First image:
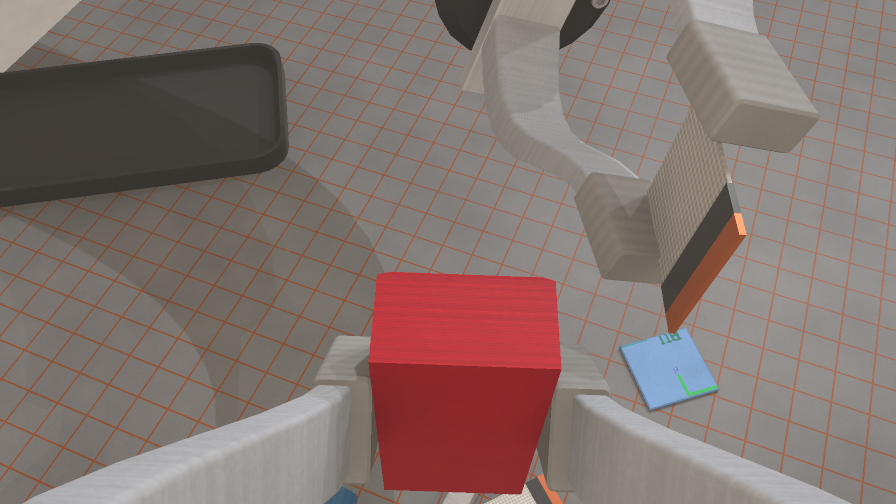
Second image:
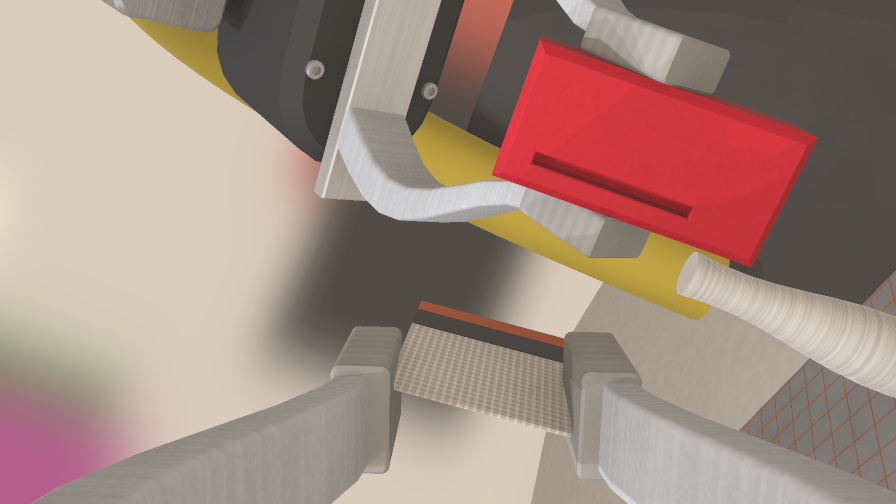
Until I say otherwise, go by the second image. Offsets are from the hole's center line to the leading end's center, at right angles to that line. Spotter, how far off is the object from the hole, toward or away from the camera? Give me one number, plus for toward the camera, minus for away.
-26.1 mm
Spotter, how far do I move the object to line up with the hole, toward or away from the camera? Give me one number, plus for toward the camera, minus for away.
+26.1 mm
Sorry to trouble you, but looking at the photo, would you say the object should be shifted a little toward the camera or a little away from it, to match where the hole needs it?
toward
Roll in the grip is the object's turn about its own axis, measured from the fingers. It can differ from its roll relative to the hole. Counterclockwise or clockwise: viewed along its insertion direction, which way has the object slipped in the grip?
It has slipped clockwise in the grip.
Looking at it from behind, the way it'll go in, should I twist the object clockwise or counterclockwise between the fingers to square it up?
counterclockwise
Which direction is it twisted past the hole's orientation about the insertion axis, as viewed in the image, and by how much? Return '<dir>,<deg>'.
counterclockwise,5
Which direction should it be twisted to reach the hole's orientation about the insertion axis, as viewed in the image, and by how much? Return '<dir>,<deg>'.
clockwise,5
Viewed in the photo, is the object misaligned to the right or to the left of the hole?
Left
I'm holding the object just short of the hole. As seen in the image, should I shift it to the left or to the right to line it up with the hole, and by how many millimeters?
To the right, 21.6 mm
